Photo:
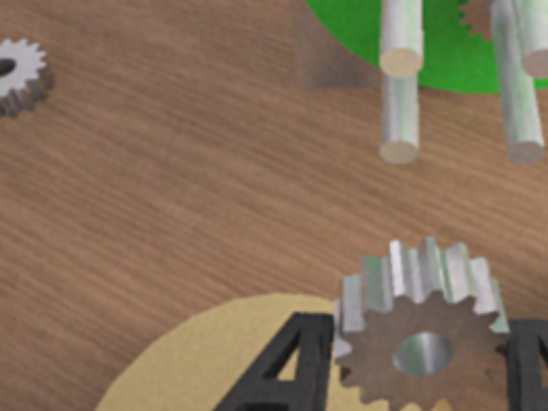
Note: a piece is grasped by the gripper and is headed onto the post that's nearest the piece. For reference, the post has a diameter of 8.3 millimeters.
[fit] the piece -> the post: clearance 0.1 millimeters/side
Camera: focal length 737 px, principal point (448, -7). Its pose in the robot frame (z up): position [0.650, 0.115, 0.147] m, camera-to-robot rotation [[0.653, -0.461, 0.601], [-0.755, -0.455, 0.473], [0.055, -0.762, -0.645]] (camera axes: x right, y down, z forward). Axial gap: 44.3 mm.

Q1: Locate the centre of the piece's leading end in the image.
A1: (416, 299)
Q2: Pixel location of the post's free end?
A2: (401, 62)
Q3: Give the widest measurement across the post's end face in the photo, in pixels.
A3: 43
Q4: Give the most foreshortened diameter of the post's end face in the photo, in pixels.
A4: 30
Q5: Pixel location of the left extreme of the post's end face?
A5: (379, 62)
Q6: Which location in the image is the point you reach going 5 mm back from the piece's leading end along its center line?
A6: (420, 326)
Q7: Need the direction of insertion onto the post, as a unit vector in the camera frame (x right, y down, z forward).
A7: [-0.04, -0.65, 0.76]
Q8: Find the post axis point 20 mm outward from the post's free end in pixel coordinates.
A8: (400, 146)
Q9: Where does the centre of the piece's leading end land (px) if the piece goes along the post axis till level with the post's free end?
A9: (414, 82)
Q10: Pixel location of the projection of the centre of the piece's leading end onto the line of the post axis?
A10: (398, 280)
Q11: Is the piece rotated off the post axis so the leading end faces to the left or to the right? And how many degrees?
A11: 5° left
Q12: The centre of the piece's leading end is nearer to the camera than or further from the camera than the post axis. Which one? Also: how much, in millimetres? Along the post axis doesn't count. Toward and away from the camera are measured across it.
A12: 5.6 mm further
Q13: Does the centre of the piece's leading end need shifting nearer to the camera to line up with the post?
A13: Yes
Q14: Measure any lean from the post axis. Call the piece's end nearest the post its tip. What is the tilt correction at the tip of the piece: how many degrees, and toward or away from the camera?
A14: 15° toward the camera
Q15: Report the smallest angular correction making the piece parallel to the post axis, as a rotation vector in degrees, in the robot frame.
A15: [10, -11, -5]
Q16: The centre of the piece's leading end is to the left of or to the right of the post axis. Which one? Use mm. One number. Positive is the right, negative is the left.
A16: 2.7
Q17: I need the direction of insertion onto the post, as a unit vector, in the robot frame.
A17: [0.73, 0.69, 0.00]
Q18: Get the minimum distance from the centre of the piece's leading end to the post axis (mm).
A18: 6.2
